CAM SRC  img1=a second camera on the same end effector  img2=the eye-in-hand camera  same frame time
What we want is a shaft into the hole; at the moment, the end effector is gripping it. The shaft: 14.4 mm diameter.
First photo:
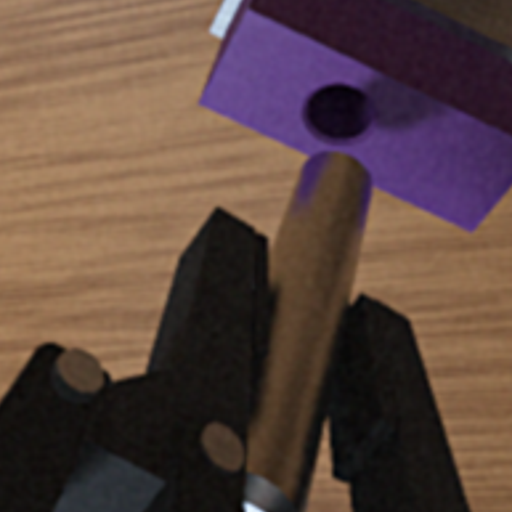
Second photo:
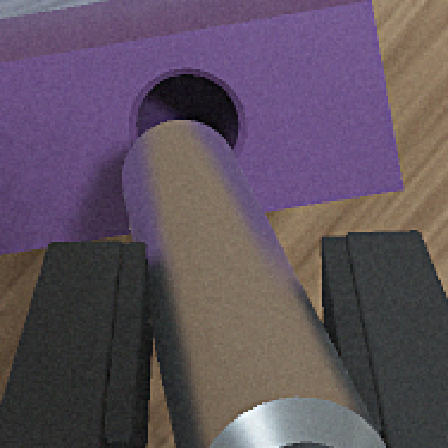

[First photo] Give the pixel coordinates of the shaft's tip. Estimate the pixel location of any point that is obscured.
(337,177)
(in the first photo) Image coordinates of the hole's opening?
(339,115)
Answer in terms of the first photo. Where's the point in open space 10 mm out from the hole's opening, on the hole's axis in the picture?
(337,143)
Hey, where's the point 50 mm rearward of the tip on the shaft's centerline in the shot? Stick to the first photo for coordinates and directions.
(276,387)
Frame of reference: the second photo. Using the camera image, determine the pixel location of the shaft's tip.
(178,172)
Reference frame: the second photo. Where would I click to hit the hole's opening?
(187,127)
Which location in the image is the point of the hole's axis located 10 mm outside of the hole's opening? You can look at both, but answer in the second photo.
(185,149)
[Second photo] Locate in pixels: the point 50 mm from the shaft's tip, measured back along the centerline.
(249,372)
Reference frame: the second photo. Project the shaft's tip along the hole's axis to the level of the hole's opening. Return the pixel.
(182,125)
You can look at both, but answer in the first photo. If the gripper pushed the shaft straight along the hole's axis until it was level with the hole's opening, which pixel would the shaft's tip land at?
(341,117)
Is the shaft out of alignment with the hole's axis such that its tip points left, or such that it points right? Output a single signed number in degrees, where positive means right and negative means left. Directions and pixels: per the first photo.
+7
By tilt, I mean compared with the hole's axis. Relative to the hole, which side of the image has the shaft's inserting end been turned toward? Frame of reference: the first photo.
Right
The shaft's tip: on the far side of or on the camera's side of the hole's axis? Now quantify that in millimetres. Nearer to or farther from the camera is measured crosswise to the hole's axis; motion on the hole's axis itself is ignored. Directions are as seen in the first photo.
far side, 1 mm
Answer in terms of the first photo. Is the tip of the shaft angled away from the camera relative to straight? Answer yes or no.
yes
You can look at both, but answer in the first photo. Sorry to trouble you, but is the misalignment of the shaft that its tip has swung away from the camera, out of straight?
Yes
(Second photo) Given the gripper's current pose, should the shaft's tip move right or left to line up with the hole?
right
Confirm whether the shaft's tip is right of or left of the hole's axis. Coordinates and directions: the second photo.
left
